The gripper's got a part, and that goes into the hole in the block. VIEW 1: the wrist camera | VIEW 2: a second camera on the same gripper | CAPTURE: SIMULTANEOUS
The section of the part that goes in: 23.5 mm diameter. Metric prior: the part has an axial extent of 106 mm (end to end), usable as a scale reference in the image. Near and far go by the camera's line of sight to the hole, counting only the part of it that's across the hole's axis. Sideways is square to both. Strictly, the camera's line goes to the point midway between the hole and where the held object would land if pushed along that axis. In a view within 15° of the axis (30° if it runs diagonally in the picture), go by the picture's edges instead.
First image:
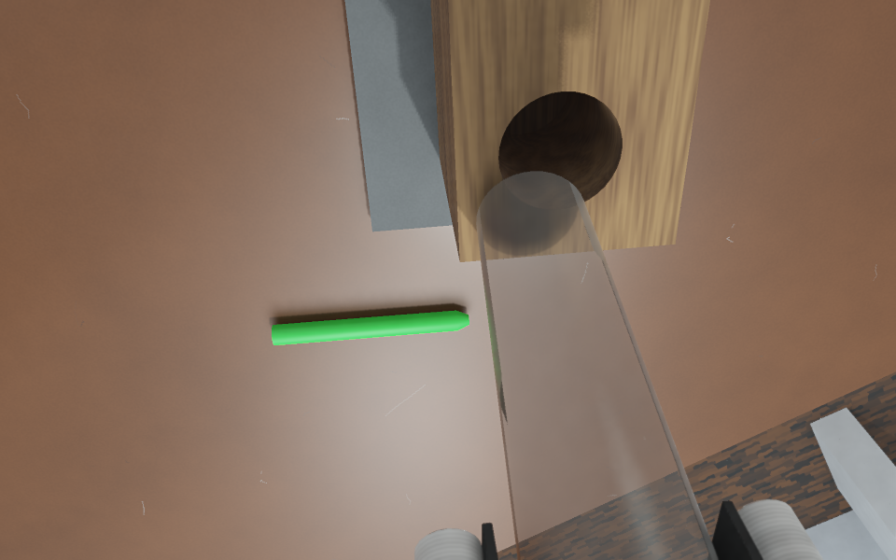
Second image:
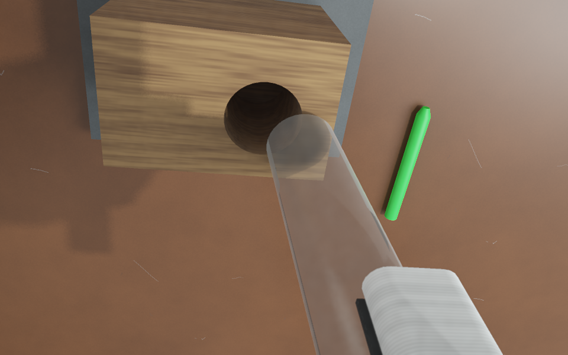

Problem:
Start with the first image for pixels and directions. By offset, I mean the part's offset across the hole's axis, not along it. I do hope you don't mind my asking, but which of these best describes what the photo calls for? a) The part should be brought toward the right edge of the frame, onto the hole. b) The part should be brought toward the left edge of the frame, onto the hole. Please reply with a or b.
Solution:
a

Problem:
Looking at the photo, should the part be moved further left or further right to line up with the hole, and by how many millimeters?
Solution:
Further right, 11.5 mm

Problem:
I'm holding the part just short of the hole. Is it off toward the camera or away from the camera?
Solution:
It's off away from the camera.

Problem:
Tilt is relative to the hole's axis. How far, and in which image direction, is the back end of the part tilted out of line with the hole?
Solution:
5° to the left

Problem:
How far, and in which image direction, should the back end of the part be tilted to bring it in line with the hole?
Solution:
5° to the right

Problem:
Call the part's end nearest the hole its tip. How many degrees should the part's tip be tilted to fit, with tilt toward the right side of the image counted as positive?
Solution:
-5°

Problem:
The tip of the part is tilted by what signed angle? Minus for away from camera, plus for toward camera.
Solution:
+3°

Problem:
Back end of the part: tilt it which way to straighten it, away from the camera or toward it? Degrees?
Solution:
Toward the camera, 3°

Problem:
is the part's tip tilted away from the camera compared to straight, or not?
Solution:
no
